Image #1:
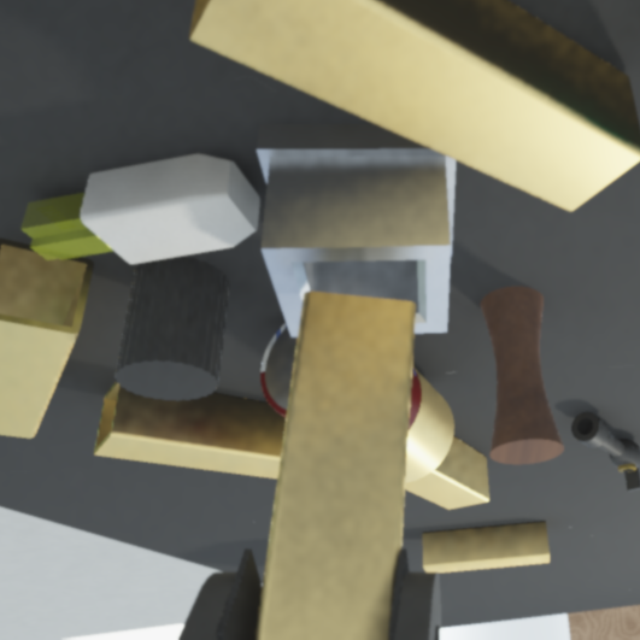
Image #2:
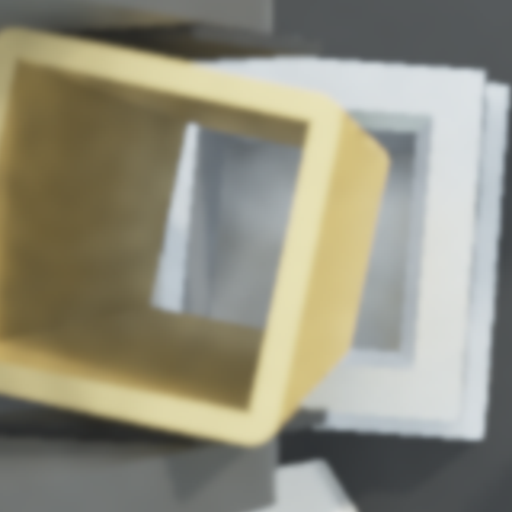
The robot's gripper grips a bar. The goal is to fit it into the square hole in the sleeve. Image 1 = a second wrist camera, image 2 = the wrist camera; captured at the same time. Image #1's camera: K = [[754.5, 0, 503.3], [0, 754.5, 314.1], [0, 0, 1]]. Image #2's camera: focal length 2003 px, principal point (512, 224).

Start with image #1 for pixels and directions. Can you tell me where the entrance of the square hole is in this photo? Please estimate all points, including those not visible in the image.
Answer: (364, 295)
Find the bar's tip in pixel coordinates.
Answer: (358, 321)
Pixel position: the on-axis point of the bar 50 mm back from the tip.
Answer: (330, 601)
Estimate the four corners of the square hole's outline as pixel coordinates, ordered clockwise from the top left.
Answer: (301, 266), (417, 264), (419, 319), (316, 322)
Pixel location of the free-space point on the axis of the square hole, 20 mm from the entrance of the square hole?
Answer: (363, 388)
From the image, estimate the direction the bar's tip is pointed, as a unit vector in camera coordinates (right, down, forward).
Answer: [0.00, -0.89, 0.46]
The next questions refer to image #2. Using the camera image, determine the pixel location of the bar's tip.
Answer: (261, 234)
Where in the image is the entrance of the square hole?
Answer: (296, 232)
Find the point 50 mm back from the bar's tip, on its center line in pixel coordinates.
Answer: (184, 235)
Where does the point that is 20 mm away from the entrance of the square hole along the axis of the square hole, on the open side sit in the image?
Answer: (269, 213)
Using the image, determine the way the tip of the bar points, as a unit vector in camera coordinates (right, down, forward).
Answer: [-0.02, 0.00, 1.00]
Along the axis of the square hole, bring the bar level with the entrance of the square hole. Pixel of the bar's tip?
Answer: (270, 240)
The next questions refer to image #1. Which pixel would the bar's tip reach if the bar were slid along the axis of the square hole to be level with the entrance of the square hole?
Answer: (358, 289)
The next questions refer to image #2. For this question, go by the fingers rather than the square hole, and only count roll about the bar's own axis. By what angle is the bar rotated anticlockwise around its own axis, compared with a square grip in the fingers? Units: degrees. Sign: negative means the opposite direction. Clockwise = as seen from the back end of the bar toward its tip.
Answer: -12.6
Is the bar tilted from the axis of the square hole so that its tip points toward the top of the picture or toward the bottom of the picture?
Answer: up
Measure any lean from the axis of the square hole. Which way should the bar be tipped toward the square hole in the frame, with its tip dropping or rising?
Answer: dropping
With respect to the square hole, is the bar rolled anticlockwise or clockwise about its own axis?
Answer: clockwise
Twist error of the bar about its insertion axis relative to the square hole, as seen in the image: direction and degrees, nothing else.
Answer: clockwise 7.6°
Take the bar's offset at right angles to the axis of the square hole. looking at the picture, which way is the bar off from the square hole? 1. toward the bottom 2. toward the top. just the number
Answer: 1
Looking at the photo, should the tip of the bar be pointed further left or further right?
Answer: It should be pointed further right.
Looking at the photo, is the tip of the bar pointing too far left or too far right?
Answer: It's pointing too far left.
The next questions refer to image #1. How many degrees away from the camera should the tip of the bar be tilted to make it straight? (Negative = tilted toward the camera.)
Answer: 2.4°
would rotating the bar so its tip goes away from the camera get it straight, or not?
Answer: yes
